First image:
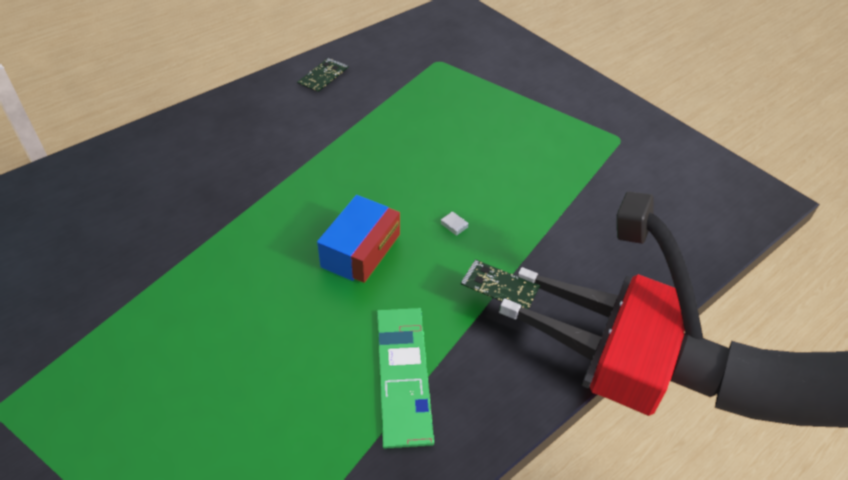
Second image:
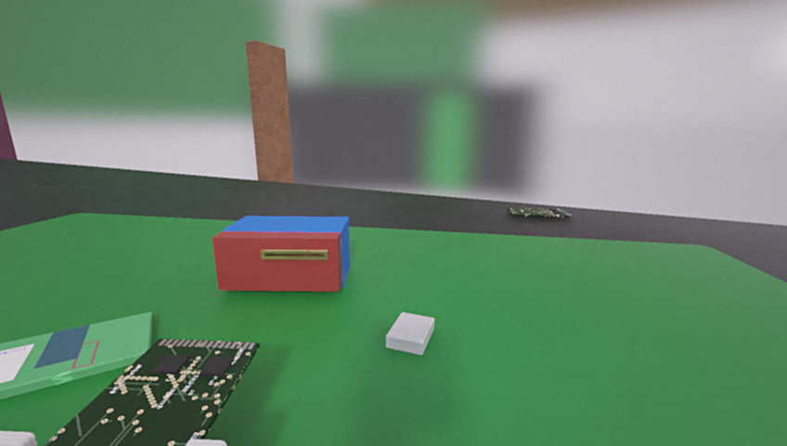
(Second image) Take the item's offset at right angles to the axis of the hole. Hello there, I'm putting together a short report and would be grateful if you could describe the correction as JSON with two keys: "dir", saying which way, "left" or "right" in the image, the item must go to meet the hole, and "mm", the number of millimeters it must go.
{"dir": "right", "mm": 5}
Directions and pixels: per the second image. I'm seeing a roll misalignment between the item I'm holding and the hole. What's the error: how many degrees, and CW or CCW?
2° CW
